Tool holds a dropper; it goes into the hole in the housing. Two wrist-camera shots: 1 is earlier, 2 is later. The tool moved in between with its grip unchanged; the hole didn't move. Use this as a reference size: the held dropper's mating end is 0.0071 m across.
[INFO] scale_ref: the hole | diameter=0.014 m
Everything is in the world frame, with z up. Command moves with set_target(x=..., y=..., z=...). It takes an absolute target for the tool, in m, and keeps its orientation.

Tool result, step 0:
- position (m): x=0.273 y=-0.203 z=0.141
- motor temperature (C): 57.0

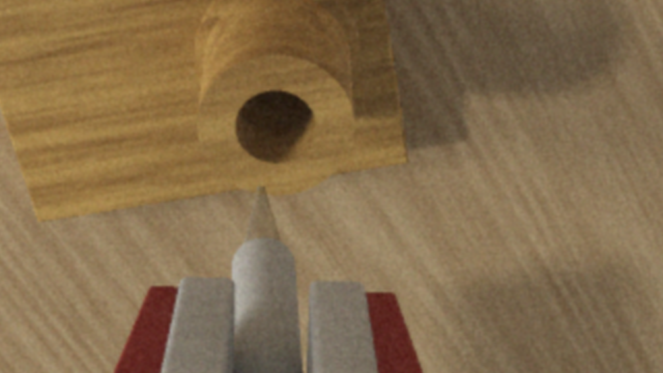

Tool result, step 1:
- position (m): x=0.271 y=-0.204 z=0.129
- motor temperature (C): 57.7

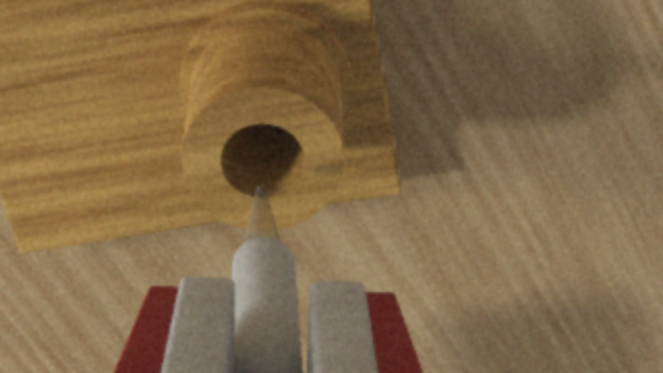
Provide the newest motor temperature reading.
57.7 C

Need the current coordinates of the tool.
x=0.271 y=-0.204 z=0.129

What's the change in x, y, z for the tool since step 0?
x=-0.002 y=-0.001 z=-0.012

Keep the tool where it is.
set_target(x=0.271, y=-0.204, z=0.129)
